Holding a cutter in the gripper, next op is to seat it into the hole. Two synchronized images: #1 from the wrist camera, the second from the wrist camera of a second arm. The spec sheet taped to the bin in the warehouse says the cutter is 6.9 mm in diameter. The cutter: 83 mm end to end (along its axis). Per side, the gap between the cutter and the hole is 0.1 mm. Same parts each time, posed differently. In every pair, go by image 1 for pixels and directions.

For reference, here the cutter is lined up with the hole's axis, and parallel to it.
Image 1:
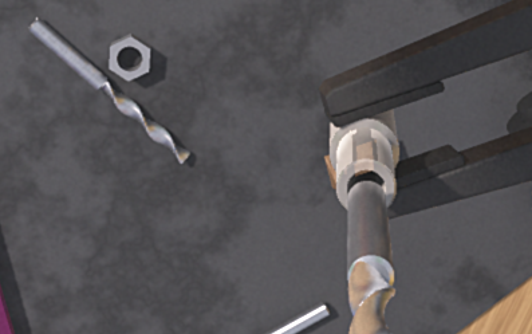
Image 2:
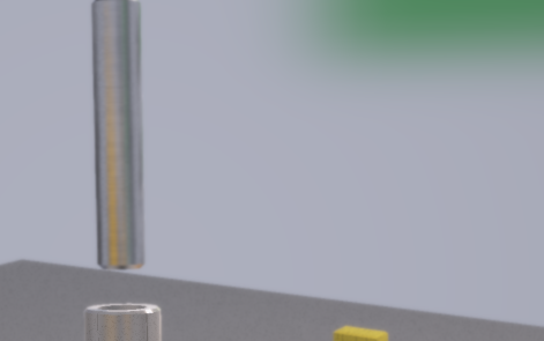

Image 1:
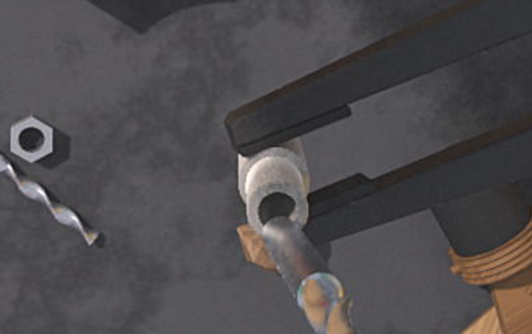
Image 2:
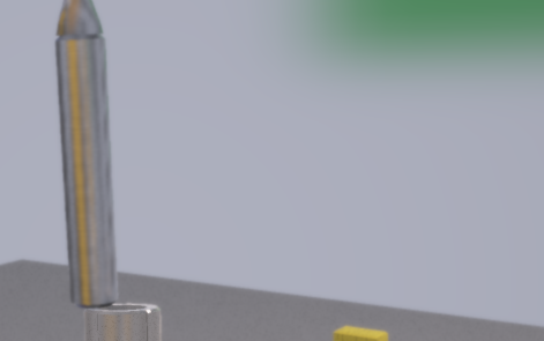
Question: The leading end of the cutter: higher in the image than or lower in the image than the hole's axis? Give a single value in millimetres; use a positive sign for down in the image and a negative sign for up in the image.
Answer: 4
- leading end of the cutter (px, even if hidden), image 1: [280, 234]
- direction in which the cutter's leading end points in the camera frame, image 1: [-0.22, -0.17, 0.96]

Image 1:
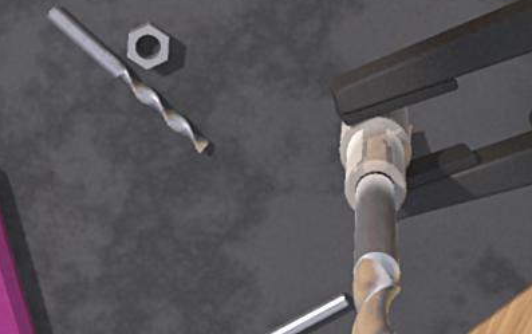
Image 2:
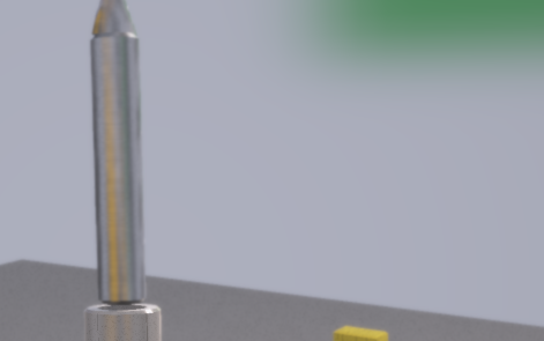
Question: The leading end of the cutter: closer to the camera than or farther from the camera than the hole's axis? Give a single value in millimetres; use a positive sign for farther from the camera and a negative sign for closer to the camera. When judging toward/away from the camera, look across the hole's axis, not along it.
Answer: 0
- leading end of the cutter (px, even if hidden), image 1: [375, 191]
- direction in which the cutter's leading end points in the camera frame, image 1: [0.01, -0.29, 0.96]

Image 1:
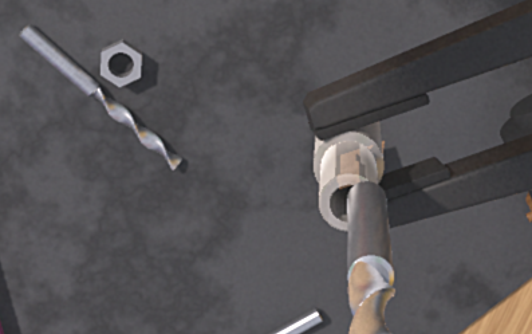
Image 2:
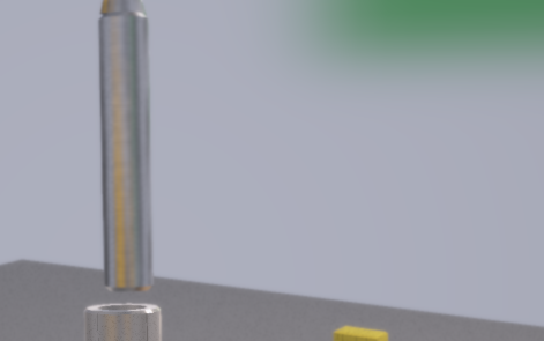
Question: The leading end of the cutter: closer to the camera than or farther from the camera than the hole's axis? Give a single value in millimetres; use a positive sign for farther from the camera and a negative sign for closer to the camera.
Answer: -2
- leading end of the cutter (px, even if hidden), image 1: [366, 198]
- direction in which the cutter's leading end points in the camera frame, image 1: [-0.01, -0.27, 0.96]

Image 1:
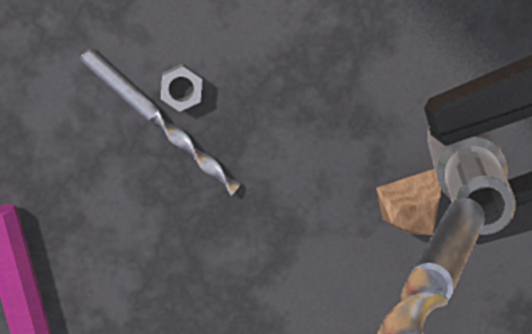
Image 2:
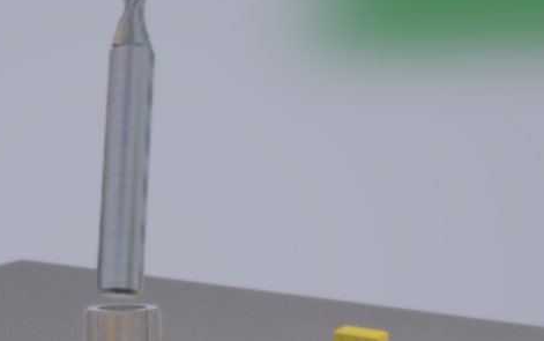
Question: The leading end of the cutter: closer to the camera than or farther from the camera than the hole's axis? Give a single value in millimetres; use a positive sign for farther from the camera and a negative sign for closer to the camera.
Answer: 0
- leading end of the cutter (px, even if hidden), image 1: [465, 215]
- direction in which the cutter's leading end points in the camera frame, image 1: [0.22, -0.22, 0.95]

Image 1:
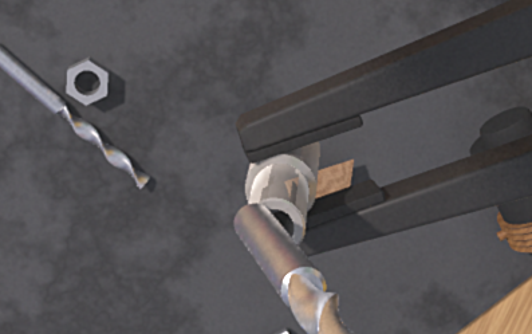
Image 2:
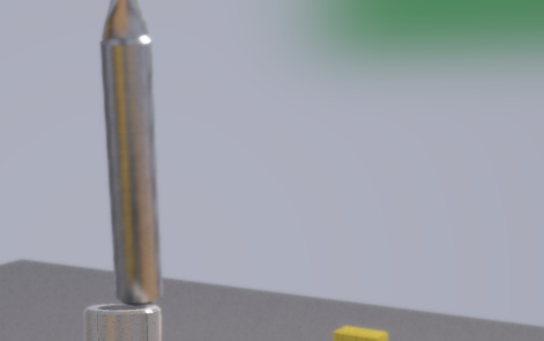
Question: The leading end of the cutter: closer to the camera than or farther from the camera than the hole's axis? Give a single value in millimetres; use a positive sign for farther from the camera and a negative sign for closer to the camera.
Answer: -1
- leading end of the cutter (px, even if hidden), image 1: [252, 221]
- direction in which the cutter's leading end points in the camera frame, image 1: [-0.29, -0.21, 0.93]
